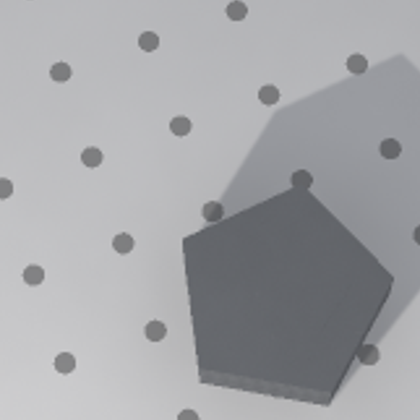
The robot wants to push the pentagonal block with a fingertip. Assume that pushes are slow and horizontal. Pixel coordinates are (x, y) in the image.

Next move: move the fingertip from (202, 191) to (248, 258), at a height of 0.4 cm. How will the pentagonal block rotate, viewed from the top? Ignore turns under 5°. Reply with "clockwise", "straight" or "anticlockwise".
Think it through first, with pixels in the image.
In the image, it goes mostly down.
The center of mass is at (281, 299). Projected to the push's height, it's at (280, 305).
The push's line passes through the center of mass.
Pushing down, through the center of mass, slides it with almost no turn.
Answer: straight
